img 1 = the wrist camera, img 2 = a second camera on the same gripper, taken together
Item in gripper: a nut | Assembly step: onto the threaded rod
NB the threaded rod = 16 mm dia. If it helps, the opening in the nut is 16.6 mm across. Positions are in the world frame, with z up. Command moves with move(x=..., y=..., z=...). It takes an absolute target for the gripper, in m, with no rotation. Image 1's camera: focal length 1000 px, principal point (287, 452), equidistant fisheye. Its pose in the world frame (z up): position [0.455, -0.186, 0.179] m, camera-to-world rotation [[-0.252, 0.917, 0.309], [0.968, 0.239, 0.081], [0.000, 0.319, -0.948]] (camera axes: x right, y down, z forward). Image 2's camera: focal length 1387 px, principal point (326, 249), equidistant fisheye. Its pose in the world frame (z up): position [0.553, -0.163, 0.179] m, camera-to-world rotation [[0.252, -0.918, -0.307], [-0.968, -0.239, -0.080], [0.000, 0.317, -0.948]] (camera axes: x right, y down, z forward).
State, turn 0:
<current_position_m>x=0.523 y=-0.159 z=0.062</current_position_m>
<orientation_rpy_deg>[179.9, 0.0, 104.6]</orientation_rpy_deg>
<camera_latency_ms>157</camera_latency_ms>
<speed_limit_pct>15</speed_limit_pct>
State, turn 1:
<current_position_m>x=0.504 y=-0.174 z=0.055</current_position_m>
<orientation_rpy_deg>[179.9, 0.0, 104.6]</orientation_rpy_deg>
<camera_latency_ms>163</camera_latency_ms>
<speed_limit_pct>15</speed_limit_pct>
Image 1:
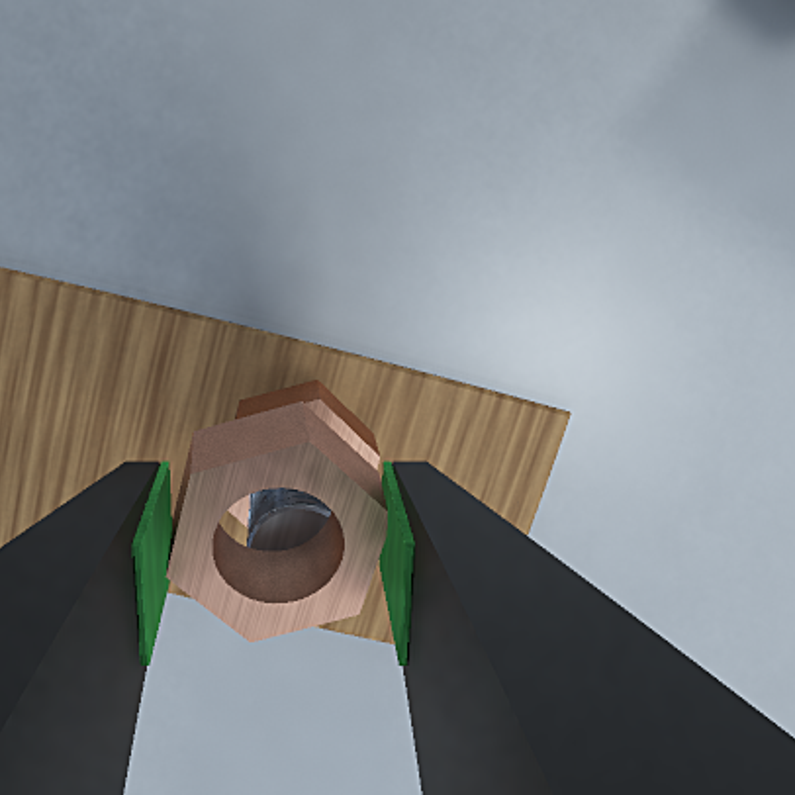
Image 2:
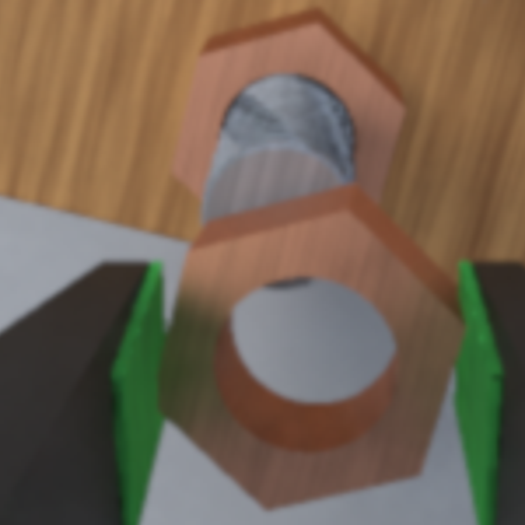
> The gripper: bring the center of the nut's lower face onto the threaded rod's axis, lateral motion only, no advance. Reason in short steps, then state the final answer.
Now at x=0.504 y=-0.174 z=0.055
Move by x=0.009 y=0.006 z=0.000
x: 0.504 + 0.009 = 0.513
y: -0.174 + 0.006 = -0.168
z: 0.055 + 0.000 = 0.055
Final answer: move(x=0.513, y=-0.168, z=0.055)

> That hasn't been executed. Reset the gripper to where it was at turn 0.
move(x=0.523, y=-0.159, z=0.062)

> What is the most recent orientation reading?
[179.9, 0.0, 104.6]
